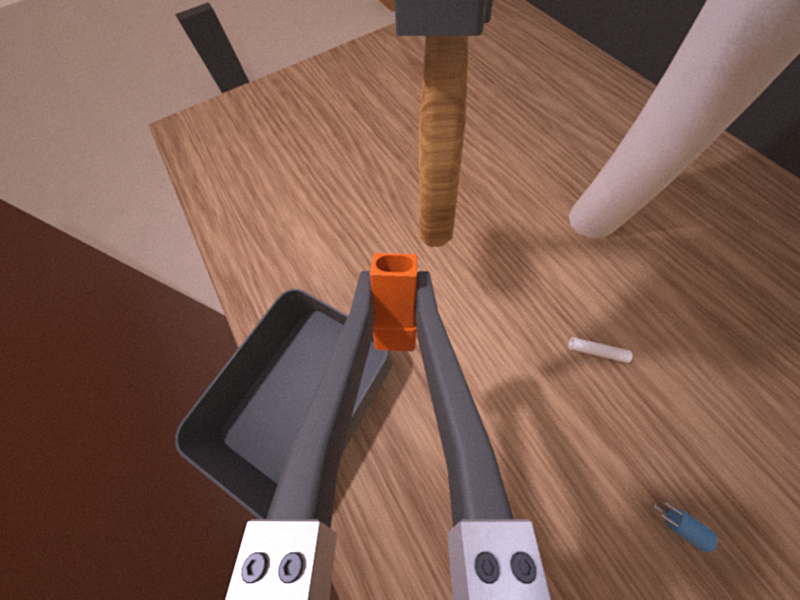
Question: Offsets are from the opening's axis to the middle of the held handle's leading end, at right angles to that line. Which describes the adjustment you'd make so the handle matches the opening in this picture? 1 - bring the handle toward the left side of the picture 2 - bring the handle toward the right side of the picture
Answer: 1

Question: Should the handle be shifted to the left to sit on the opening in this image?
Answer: Yes

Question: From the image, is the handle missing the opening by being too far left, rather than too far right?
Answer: No

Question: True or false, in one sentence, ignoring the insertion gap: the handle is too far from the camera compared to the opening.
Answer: True, it is too far from the camera.

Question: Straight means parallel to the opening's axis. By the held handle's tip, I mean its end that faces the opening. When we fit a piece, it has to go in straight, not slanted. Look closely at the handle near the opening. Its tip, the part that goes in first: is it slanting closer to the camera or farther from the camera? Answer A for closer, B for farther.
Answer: B

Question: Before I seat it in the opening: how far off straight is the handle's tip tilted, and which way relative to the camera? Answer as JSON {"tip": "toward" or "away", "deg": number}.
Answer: {"tip": "away", "deg": 5}

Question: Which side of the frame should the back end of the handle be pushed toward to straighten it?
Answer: Right

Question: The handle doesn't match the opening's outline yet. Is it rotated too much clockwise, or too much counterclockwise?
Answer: It's rotated too much counterclockwise.
